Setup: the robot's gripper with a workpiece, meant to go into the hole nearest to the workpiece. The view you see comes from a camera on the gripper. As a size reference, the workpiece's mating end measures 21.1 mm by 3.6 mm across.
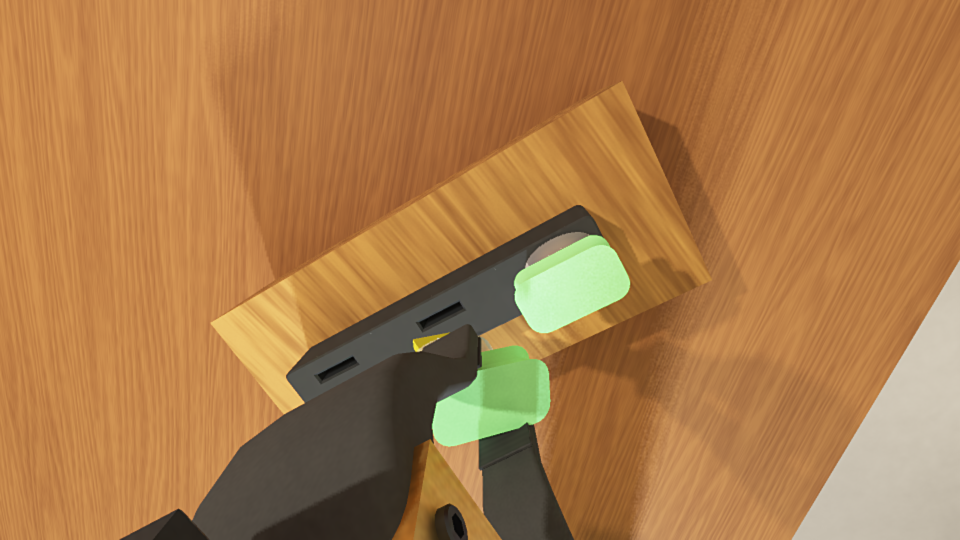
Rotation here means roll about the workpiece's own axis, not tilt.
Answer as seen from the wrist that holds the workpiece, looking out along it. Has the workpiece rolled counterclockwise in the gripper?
No
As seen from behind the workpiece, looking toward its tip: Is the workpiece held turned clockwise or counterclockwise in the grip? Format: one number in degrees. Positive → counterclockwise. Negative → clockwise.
-26
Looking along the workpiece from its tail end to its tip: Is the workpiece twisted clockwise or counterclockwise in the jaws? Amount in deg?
Clockwise, 26°
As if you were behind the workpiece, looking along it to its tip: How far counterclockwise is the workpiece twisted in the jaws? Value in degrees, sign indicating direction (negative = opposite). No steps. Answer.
-26
